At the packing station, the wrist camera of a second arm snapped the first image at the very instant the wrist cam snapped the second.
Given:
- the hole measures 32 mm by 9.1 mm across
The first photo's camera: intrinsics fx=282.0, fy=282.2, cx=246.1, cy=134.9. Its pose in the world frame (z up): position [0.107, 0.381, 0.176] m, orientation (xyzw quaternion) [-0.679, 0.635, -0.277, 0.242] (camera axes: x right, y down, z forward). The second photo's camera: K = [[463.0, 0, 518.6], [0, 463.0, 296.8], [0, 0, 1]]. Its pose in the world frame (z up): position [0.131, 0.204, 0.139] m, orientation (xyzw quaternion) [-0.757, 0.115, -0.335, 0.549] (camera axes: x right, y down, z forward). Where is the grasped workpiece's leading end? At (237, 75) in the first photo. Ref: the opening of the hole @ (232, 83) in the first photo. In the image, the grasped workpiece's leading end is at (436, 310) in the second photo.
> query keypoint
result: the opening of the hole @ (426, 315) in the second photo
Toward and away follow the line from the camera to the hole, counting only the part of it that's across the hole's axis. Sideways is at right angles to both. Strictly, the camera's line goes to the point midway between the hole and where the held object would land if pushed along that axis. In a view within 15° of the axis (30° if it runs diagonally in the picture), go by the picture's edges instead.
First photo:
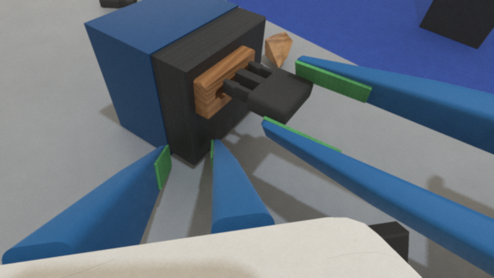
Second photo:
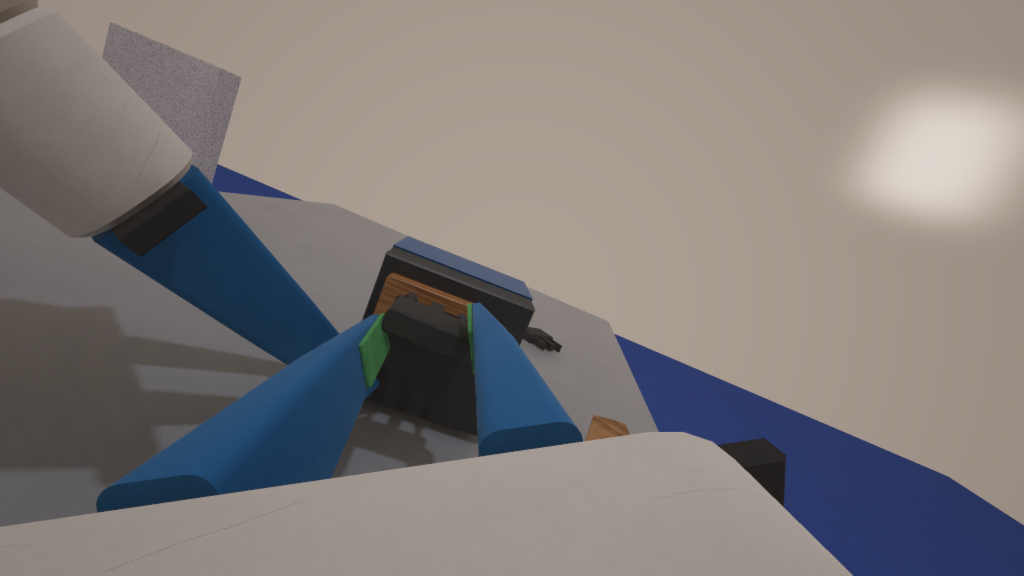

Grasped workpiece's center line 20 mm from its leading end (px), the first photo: (267, 89)
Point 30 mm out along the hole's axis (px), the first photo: (278, 105)
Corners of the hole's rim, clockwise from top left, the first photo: (215, 91), (248, 64), (247, 77), (215, 104)
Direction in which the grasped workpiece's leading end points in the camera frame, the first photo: [-0.83, -0.44, 0.33]
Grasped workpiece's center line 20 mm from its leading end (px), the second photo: (431, 322)
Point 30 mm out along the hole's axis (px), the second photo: (418, 334)
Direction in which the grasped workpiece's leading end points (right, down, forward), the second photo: [-0.08, -0.22, 0.97]
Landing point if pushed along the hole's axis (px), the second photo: (436, 310)
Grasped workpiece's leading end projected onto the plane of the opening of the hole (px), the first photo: (236, 75)
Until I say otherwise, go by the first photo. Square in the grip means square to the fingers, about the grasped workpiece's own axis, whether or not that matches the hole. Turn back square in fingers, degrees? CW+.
-30°
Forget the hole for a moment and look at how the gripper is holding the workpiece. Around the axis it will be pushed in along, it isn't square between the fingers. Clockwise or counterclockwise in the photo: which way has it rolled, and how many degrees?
clockwise, 30 degrees
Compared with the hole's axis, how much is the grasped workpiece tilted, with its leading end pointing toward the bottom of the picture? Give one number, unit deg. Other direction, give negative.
0
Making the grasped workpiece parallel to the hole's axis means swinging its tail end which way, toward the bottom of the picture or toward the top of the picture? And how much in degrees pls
0°
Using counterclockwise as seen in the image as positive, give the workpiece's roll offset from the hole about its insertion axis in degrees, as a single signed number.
-2
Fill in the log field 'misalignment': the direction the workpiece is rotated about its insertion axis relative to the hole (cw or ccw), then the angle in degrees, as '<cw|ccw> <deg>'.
cw 2
